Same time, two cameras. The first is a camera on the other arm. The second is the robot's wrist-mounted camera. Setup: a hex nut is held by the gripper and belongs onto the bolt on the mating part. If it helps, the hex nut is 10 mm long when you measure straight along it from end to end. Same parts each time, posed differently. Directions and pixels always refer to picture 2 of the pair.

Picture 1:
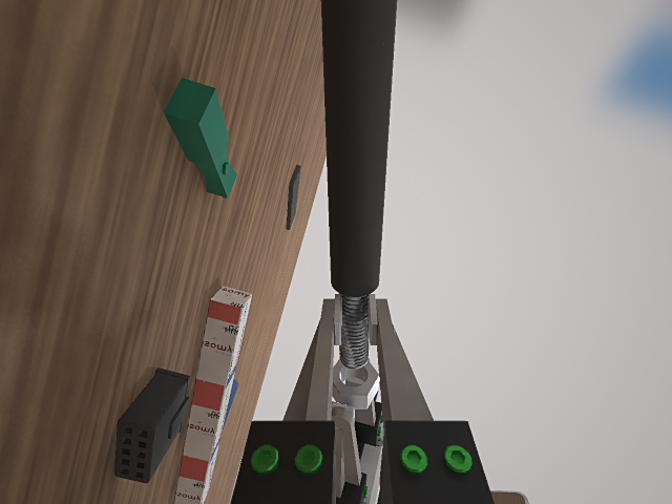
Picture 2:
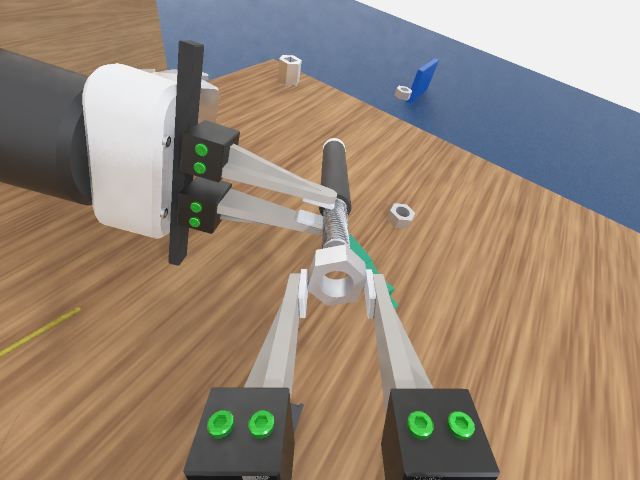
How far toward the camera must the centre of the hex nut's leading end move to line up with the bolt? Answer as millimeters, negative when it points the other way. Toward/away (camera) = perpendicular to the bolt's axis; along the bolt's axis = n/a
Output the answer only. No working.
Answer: 0
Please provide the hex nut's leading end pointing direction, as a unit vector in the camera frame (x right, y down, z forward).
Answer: [0.00, -0.54, 0.84]

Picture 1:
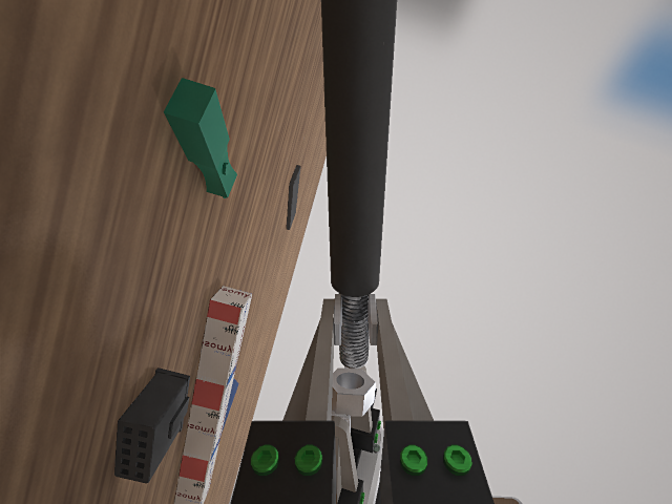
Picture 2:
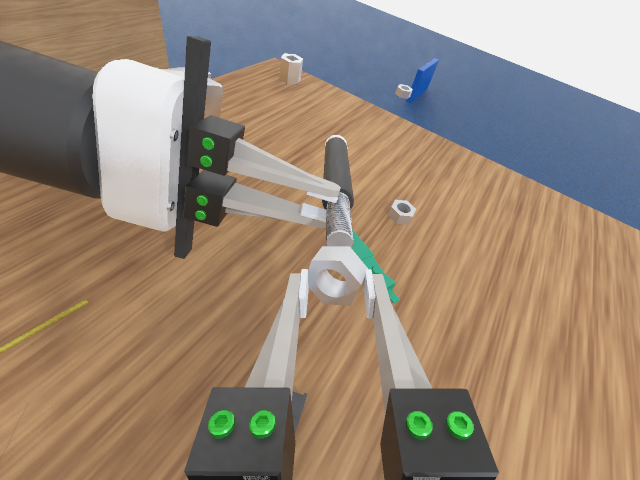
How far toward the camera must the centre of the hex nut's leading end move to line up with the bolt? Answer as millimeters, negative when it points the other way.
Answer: 1
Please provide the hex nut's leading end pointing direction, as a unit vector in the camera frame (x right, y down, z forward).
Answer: [0.35, -0.48, 0.81]

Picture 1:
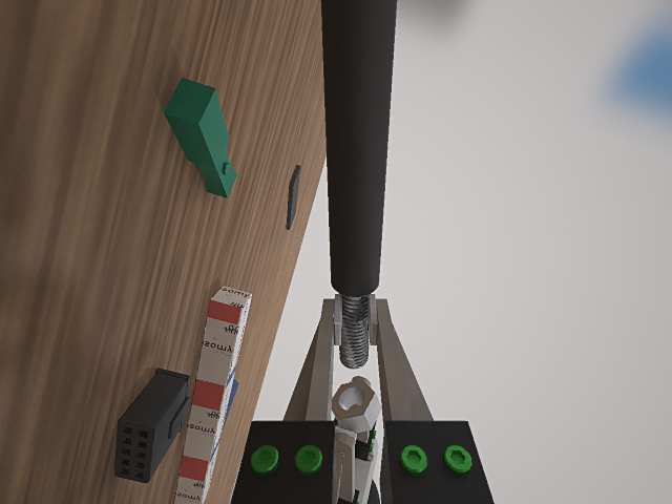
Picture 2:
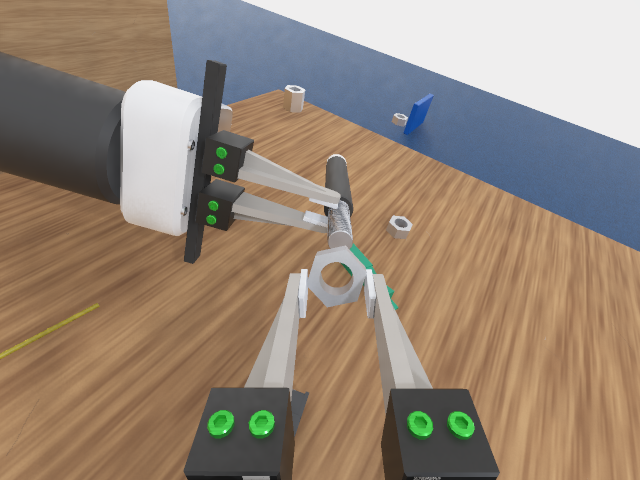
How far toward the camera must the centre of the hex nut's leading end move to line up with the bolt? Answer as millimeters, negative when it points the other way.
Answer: 0
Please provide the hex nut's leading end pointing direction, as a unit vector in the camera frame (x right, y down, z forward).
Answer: [0.03, -0.13, 0.99]

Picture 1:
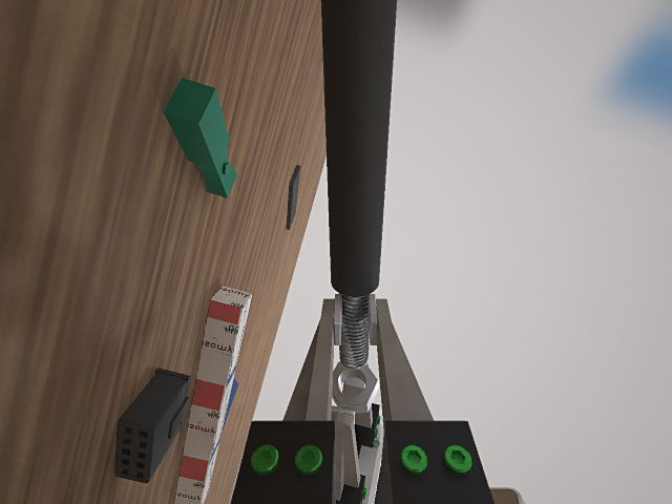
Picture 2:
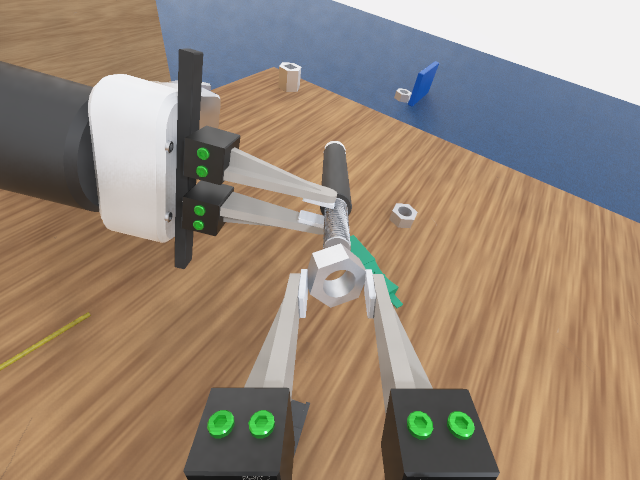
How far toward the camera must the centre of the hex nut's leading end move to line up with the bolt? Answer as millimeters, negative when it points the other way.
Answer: 0
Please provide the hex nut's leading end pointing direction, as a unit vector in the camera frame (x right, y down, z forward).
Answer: [-0.26, -0.51, 0.82]

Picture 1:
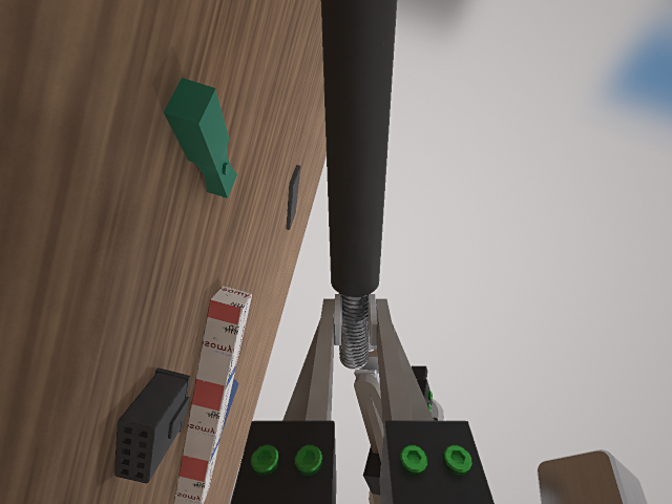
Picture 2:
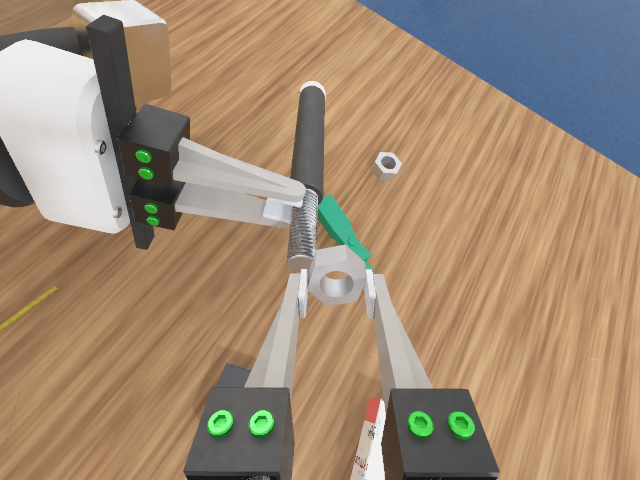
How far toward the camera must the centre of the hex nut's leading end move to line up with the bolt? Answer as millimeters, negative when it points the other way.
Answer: -4
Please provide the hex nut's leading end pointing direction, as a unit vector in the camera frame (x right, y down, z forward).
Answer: [0.00, -0.54, 0.84]

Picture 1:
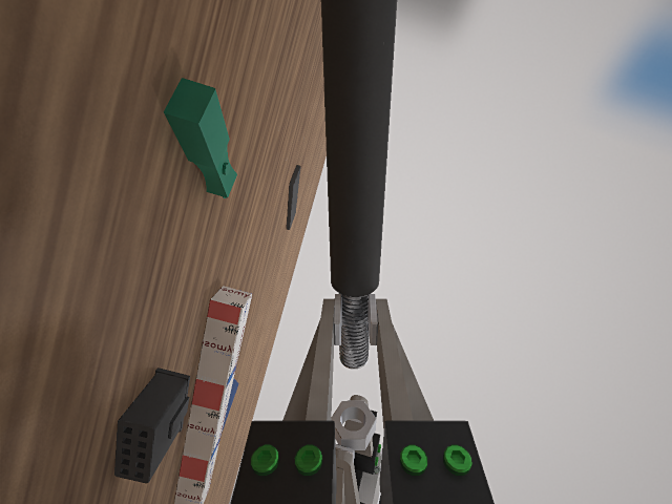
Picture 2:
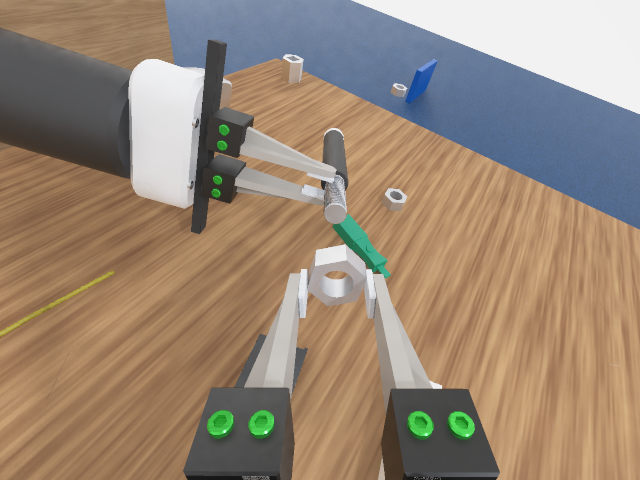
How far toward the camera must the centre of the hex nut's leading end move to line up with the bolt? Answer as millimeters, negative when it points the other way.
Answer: 0
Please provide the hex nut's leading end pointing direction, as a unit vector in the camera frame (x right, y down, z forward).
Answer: [0.00, -0.53, 0.84]
